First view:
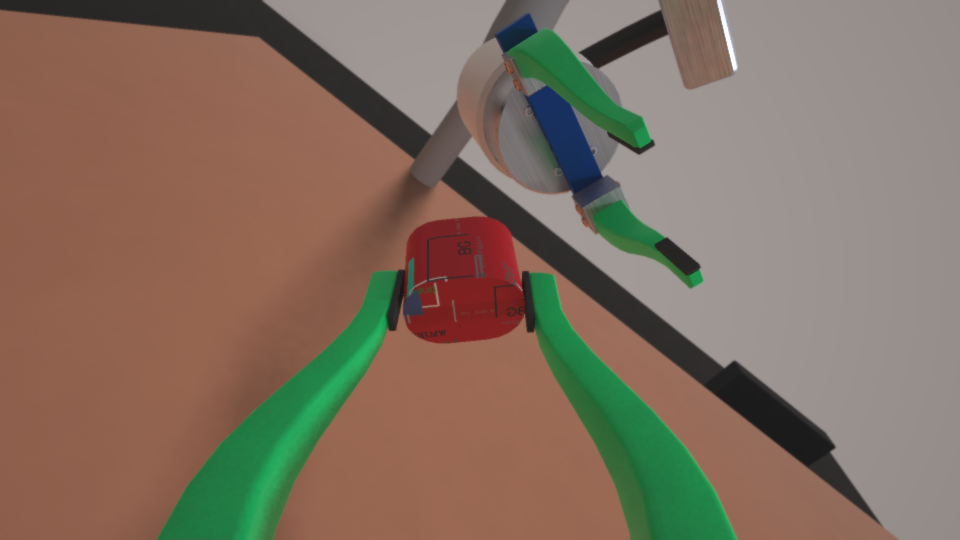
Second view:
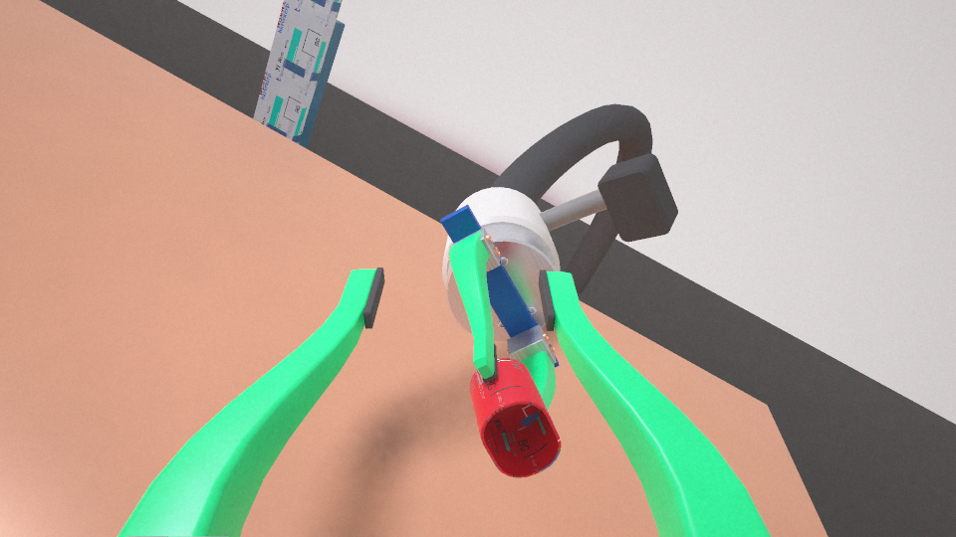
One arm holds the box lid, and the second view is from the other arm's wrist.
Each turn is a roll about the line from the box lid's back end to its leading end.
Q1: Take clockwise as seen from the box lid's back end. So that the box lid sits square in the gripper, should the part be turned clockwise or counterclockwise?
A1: Clockwise

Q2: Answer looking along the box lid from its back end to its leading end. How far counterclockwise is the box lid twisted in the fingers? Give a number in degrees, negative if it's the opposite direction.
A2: +5

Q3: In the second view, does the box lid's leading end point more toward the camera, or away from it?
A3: Toward
